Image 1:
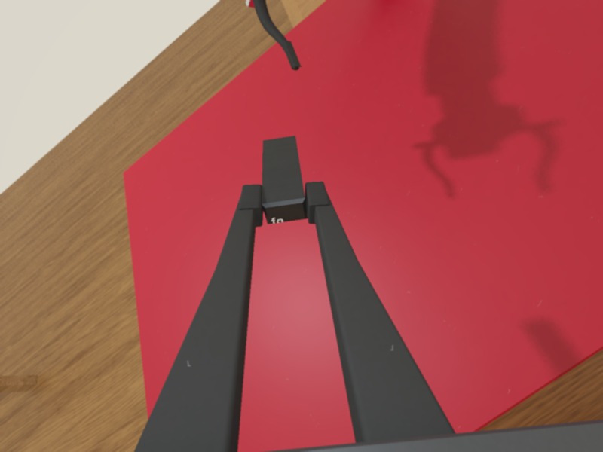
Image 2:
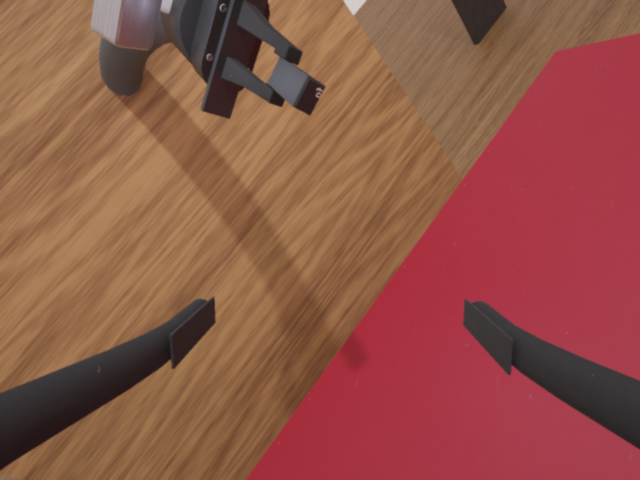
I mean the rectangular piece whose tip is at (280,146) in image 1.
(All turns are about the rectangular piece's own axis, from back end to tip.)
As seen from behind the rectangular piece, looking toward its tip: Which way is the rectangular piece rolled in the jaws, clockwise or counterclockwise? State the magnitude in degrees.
counterclockwise, 6.6°
